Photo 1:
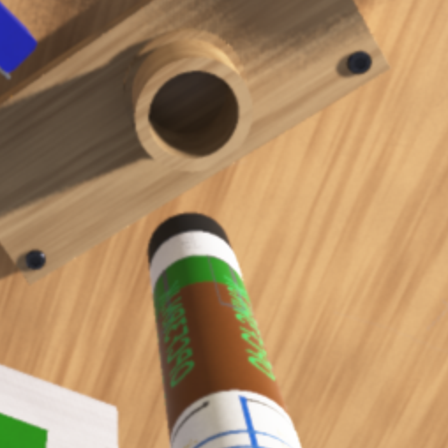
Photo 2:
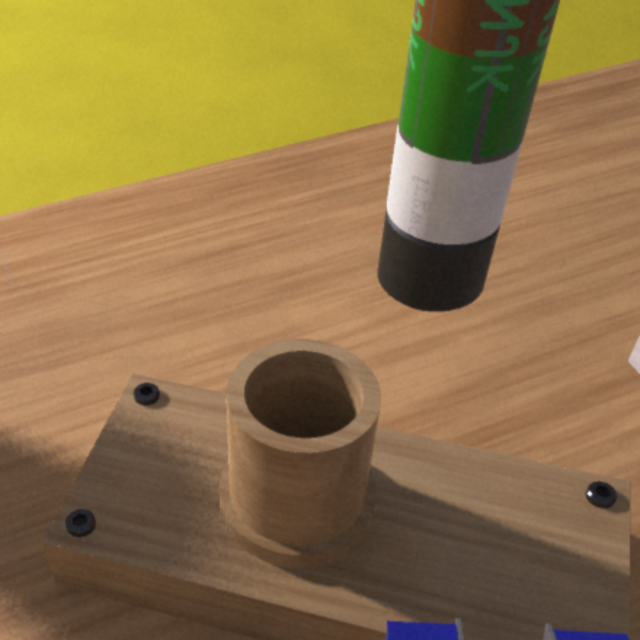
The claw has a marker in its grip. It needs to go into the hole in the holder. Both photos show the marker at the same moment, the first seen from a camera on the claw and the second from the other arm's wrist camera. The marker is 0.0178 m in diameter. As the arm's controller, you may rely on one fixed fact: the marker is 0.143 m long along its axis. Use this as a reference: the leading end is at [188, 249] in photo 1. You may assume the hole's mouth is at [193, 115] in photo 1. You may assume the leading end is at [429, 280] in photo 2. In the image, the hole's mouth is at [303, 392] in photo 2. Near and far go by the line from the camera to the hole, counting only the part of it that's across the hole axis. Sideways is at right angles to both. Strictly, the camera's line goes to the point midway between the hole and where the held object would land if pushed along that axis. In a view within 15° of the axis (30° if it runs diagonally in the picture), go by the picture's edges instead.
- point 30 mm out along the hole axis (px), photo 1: [205, 149]
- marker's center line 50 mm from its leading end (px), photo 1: [209, 343]
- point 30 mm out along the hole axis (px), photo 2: [313, 242]
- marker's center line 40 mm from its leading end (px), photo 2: [477, 45]
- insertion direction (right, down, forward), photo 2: [0.01, 0.65, 0.76]
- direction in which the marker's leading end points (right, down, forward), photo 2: [0.01, 0.65, 0.76]
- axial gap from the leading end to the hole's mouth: 8.4 mm
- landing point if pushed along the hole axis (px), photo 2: [422, 318]
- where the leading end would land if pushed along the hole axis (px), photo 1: [185, 237]
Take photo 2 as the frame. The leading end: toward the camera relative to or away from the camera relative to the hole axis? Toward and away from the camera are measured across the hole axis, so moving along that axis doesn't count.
away
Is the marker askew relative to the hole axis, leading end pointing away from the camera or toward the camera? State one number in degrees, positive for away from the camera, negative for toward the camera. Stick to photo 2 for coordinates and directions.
0
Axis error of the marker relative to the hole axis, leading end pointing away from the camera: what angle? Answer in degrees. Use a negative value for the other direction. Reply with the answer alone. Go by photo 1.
0
